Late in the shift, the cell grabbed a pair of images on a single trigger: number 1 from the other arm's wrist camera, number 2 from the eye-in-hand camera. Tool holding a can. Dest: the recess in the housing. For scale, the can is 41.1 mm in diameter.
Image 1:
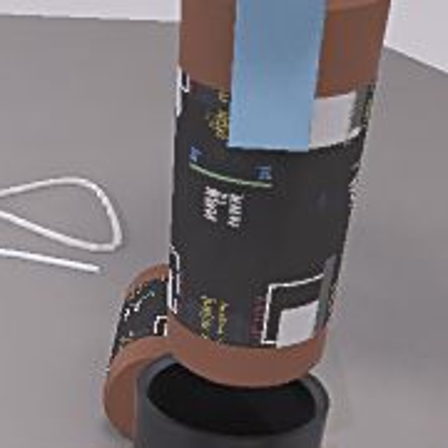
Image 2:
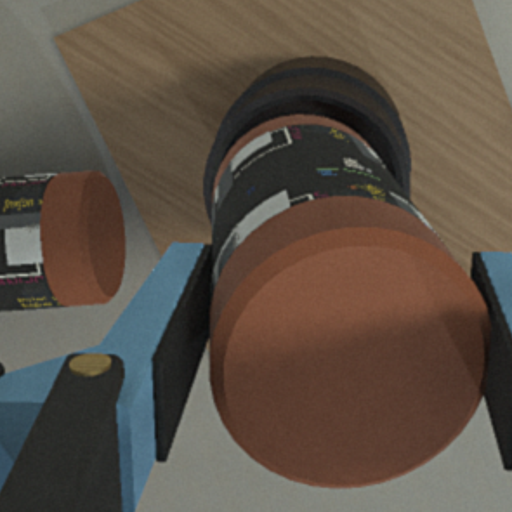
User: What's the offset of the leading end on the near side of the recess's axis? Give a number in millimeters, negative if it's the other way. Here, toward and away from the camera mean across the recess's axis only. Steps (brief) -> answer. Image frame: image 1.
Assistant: Image 1: leading end at (244, 345), recess at (232, 389)
Image 2: leading end at (300, 198), recess at (307, 191)
Let g be the gap along the axis, d the offset away from image 1's camera, and s the offset to the right in image 1
s ≈ 1.5 mm
In image 1 it looks 11.8 mm out along the axis: 0.88 g + 0.47 d = 11.8
In image 2 it looks -1.2 mm across the axis (right is positive): -0.98 d - 0.2 s = -1.2
Solving: g = 12.9 mm, d = 0.9 mm
Answer: -0.9
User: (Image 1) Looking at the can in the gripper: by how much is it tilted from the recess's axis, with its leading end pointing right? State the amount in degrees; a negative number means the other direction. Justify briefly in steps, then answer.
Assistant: Leading end at (244, 345)
50 mm back along its center line: (266, 156)
If it were straight, that would be at (272, 146)
The difference has a component of 5.0 px left
At about 4.44 px/mm, that's 5.0 / 4.44 = 1.1 mm
Its tail end leans asin(1.1 / 50) = 1° that way, so its leading end points right
Answer: 1
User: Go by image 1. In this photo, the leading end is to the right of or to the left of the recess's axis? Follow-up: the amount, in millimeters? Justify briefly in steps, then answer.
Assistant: Leading end at (244, 345), recess at (232, 389)
Gap along the axis ≈ 12.9 mm
Pushed straight in, it lands at (238, 388)
Its miss has a component of 5.4 px right
Scale that way ≈ 3.7 px/mm
Offset = 5.4 / 3.7 = 1.5 mm
Answer: 1.5 mm right
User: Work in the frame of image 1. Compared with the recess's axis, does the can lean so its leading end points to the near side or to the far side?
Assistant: far side
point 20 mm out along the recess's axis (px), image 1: (242, 320)
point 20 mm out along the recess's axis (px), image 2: (302, 212)
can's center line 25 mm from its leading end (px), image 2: (311, 231)
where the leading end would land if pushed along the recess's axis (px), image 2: (303, 185)
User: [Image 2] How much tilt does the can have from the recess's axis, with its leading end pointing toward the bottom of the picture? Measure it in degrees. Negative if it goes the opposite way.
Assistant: -1
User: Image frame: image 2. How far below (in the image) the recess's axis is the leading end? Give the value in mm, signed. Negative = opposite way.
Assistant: -1.5
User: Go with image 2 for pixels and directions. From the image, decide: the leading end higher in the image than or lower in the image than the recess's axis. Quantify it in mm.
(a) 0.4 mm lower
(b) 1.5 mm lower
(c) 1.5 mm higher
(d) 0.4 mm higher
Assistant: c
